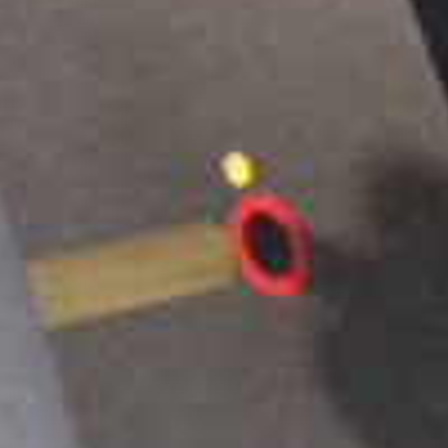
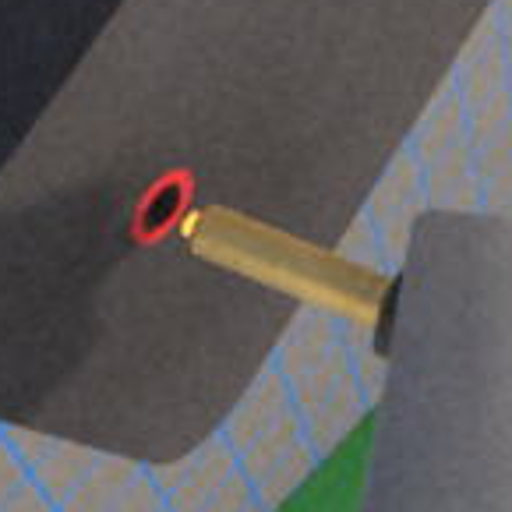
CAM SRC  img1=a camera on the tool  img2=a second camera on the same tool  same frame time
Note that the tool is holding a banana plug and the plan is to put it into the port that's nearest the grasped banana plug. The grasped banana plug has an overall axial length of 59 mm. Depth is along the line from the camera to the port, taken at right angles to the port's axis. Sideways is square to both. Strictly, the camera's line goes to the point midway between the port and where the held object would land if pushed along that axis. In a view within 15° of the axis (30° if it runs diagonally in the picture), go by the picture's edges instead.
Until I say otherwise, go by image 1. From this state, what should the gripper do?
Tilt the banana plug's back end 7° toward the bottom of the picture and 10° nearer to the camera, pivoting on its leading end. Move the banana plug 0.6 mm toward the bottom of the picture. Then push it straight in.
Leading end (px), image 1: (224, 252)
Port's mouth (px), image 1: (267, 244)
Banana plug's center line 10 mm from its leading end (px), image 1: (95, 281)
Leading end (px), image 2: (199, 226)
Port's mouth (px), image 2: (162, 206)
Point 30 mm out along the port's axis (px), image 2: (445, 413)
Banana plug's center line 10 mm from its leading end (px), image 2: (305, 271)
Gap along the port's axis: 3.6 mm
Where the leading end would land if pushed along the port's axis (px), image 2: (168, 203)
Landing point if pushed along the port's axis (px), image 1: (260, 237)
